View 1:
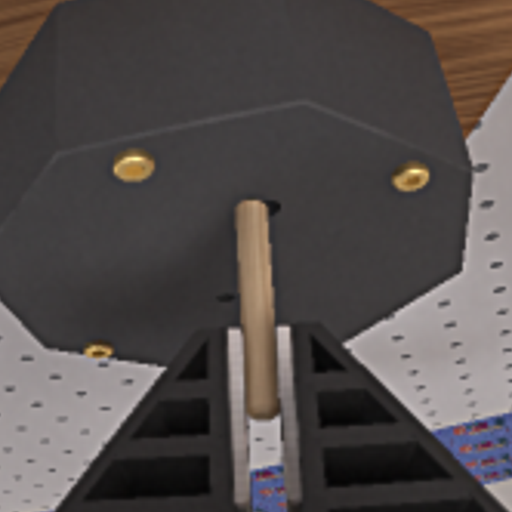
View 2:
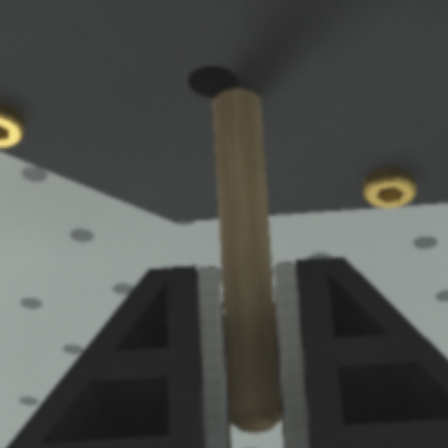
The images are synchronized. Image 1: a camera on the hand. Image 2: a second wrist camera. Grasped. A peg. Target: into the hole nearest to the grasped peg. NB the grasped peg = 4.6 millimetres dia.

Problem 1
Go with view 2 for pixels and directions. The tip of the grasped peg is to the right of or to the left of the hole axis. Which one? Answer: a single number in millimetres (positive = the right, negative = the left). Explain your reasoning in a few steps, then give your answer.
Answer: Tip at (236, 97), hole at (213, 82)
Gap along the axis ≈ 0.3 mm
Pushed straight in, it lands at (236, 94)
Its miss has a component of 23.9 px to the right
Scale that way ≈ 10.49 px/mm
Offset = 23.9 / 10.49 = 2.3 mm
Final answer: +2.3
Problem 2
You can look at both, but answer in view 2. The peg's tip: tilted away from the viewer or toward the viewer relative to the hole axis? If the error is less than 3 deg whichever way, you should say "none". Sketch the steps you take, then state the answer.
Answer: If it were straight, the peg would be seen about 51° from end-on
It's seen about 55° from end-on
Its back end leans 55 - 51 = 4° away from the viewer, so its tip points toward the viewer
Final answer: toward
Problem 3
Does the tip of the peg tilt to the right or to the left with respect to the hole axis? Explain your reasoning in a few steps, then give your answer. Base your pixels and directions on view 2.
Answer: Tip at (236, 97)
30 mm back along its center line: (253, 384)
If it were straight, that would be at (227, 375)
The difference has a component of 27.1 px to the right
At about 11.66 px/mm, that's 27.1 / 11.66 = 2.3 mm
Its back end leans asin(2.3 / 30) = 4° that way, so its tip points to the left
Final answer: left
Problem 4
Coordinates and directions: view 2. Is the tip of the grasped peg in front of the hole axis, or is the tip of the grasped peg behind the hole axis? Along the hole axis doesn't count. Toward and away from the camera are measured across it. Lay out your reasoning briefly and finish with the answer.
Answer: View 2: tip at (236, 97), hole at (213, 82)
View 1: tip at (250, 205), hole at (265, 208)
Let g be the gap along the axis, d the offset away from view 2's camera, and s the offset to the right in view 2
s ≈ 2.3 mm
In view 2 it looks 1.3 mm out along the axis: 0.77 g + 0.63 d - 0.01 s = 1.3
In view 1 it looks -0.8 mm out along the axis: 0.84 g - 0.53 d - 0.07 s = -0.8
Solving: g = 0.3 mm, d = 1.7 mm
Final answer: behind
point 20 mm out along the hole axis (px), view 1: (283, 328)
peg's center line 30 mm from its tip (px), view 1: (262, 389)
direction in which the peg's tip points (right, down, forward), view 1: [-0.05, -0.89, 0.44]
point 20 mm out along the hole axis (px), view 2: (205, 260)
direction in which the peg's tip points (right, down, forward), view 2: [-0.05, -0.89, 0.44]
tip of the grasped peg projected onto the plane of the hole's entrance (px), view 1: (250, 203)
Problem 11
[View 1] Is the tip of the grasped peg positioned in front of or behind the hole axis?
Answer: in front
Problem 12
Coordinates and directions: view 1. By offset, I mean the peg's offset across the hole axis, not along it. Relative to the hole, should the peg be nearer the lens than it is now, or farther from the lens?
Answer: Farther
